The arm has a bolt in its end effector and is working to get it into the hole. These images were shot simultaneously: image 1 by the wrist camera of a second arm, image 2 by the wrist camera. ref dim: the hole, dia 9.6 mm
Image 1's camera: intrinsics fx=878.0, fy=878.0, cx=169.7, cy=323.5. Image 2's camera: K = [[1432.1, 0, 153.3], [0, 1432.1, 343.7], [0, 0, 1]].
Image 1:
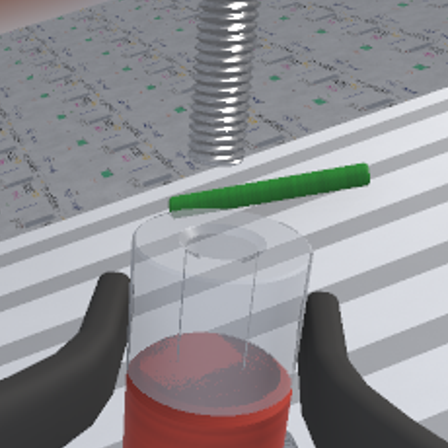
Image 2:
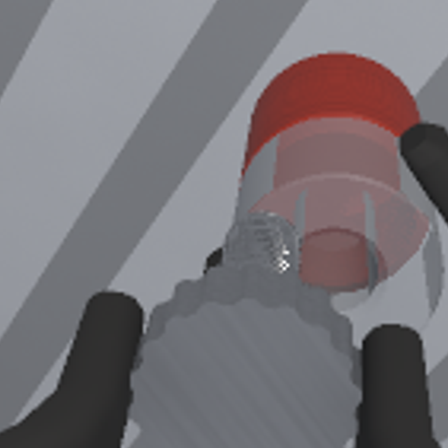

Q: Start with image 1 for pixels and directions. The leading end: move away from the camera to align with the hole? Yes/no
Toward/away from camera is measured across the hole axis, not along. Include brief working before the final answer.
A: Image 1: leading end at [215, 157], hole at [222, 241]
Image 2: leading end at [262, 245], hole at [333, 276]
Let g be the gap along the axis, d the offset away from image 1's camera, and s the offset to the right in image 1
s ≈ -2.0 mm
In image 1 it looks 11.1 mm out along the axis: 0.92 g + 0.4 d = 11.1
In image 2 it looks -3.2 mm out along the axis: 0.41 g - 0.75 d - 0.51 s = -3.2
Solving: g = 7.8 mm, d = 9.9 mm
Final answer: No
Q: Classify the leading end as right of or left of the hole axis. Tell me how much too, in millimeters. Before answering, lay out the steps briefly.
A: Leading end at [215, 157], hole at [222, 241]
Gap along the axis ≈ 7.8 mm
Pushed straight in, it lands at [210, 211]
Its miss has a component of 14.9 px left
Scale that way ≈ 7.42 px/mm
Offset = 14.9 / 7.42 = 2.0 mm
Final answer: Left, 2.0 mm
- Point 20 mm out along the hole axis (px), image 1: [238, 86]
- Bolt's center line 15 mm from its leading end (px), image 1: [225, 44]
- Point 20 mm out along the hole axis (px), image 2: [333, 362]
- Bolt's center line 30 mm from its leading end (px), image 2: [245, 386]
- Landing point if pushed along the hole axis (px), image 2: [266, 216]
